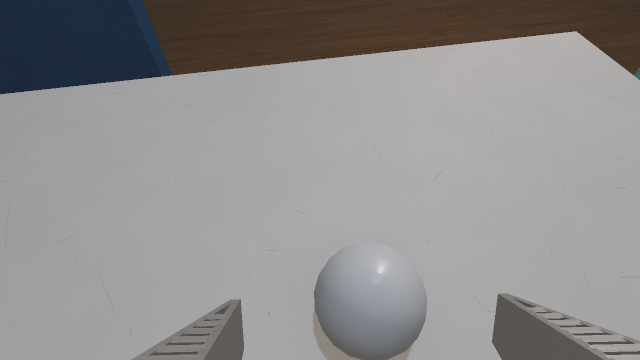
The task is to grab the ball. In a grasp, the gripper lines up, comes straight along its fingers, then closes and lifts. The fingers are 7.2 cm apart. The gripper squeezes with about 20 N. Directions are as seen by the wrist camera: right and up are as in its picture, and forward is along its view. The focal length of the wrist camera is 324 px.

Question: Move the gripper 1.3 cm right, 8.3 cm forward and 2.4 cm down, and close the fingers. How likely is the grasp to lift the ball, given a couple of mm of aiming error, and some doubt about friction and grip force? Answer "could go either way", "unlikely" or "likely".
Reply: likely
